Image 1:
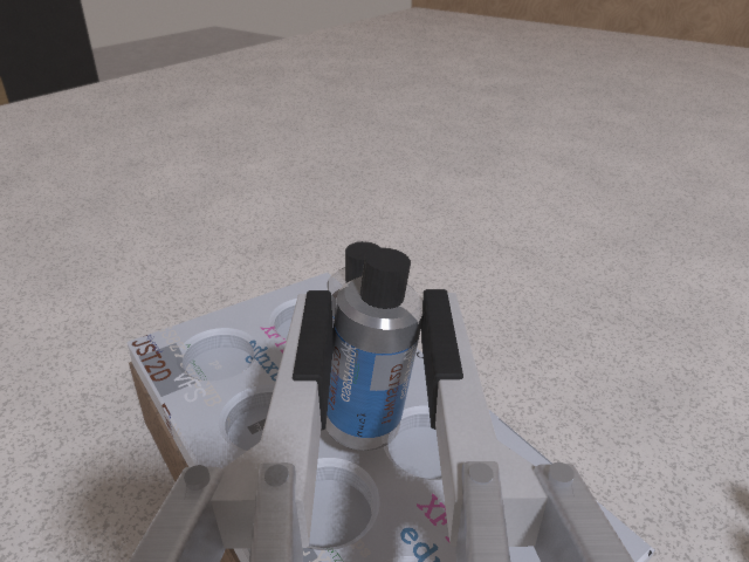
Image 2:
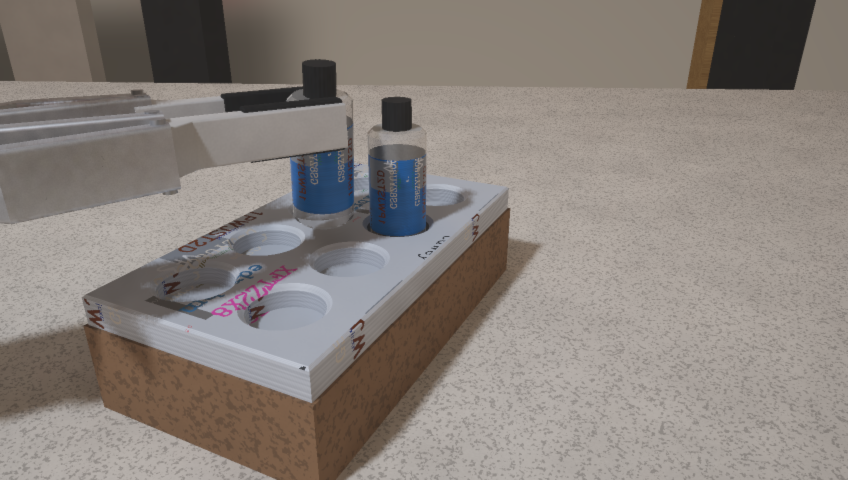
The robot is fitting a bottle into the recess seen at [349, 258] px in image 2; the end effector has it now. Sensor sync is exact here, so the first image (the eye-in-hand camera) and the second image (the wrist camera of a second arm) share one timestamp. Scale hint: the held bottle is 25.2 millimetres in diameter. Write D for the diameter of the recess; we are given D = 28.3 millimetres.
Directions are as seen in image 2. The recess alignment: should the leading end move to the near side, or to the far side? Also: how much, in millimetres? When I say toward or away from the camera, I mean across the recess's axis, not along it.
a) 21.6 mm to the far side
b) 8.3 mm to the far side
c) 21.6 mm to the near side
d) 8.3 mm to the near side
c
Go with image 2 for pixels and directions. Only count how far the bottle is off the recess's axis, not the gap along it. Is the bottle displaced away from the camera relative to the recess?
Yes
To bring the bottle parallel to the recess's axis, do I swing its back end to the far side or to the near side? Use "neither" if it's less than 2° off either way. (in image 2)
far side
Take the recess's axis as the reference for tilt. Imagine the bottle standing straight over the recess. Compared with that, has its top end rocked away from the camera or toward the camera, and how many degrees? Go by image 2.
Toward the camera, 5 degrees.
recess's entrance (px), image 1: [428, 440]
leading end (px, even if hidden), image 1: [361, 423]
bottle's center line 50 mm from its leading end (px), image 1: [380, 302]
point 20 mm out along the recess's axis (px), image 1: [434, 398]
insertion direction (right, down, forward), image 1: [-0.04, 0.83, 0.55]
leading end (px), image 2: [324, 217]
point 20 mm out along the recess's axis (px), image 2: [347, 211]
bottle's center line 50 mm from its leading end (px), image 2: [320, 101]
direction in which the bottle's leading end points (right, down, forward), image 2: [-0.04, 0.88, 0.48]
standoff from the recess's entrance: 9.2 mm
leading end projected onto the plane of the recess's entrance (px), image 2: [325, 237]
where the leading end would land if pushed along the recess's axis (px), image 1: [360, 442]
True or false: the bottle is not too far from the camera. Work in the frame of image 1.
True
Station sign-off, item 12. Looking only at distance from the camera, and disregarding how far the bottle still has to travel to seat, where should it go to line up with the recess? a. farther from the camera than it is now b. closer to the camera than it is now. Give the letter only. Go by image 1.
a
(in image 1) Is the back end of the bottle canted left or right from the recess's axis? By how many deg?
right, 5°
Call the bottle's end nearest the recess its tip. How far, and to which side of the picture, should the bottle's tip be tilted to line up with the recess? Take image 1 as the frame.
5° to the right
